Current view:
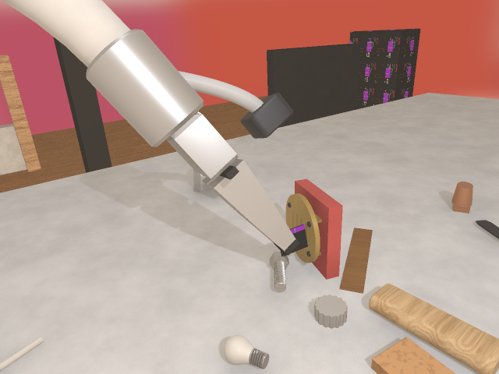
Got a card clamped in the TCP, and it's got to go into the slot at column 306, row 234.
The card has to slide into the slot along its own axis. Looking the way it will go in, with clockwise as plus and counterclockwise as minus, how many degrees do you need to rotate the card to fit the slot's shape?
+15°

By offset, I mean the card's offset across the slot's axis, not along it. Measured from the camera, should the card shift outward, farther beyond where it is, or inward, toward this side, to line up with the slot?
Outward

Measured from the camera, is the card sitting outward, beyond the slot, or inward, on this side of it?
Inward

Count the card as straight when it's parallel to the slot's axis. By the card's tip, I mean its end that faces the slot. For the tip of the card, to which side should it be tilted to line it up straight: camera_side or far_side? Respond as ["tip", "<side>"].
["tip", "camera_side"]

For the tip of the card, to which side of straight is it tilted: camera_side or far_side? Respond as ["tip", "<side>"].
["tip", "far_side"]

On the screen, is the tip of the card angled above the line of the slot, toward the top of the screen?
Yes

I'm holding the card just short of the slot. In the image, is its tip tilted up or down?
Up
